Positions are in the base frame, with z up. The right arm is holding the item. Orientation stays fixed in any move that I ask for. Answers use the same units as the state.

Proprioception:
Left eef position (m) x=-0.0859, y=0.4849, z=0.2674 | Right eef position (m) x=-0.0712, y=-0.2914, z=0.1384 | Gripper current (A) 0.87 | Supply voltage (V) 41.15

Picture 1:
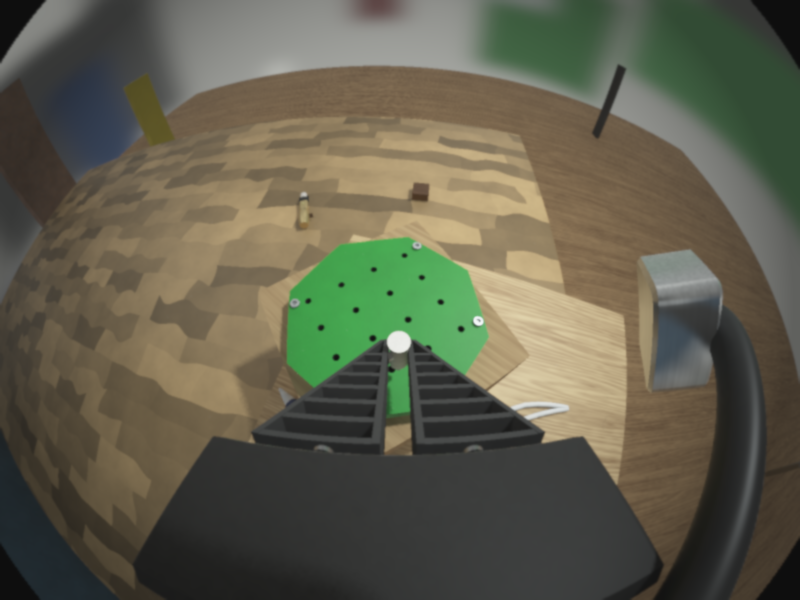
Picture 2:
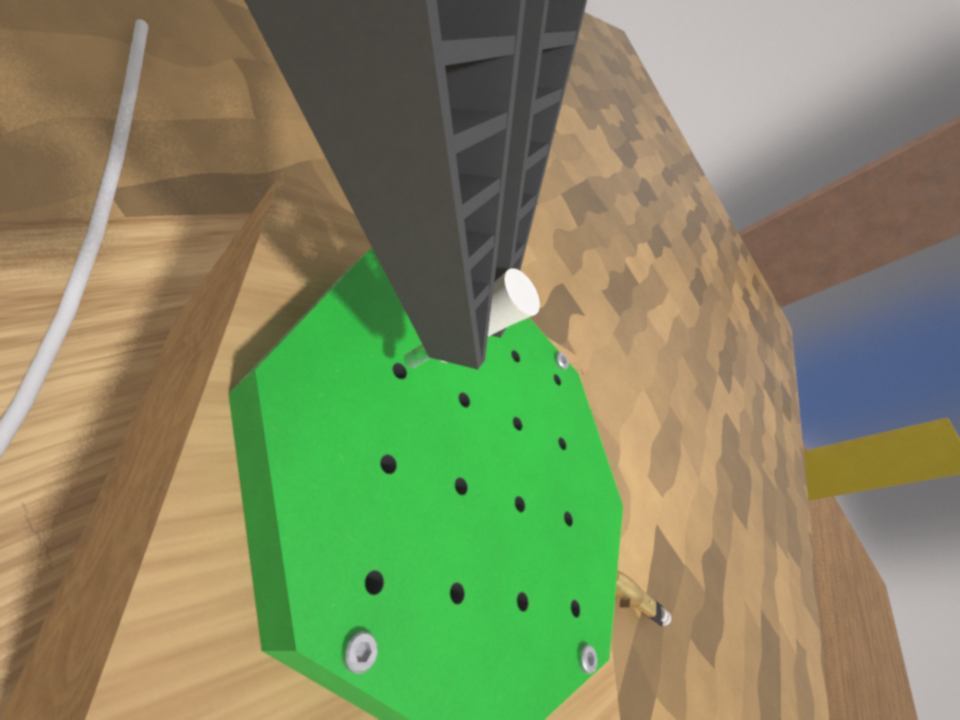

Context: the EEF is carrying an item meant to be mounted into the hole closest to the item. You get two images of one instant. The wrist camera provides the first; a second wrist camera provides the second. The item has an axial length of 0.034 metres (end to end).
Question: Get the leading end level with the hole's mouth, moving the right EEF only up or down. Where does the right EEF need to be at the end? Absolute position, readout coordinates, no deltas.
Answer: x=-0.0712, y=-0.2914, z=0.1297

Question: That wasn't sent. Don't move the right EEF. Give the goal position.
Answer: x=-0.0712, y=-0.2914, z=0.1384
